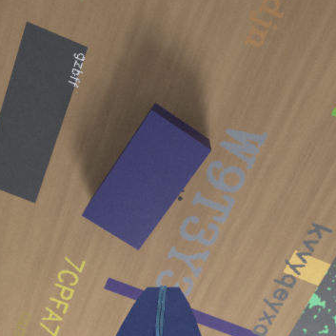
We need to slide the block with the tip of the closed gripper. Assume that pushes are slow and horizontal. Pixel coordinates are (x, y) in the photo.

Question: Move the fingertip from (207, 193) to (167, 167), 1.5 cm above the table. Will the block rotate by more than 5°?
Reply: Yes
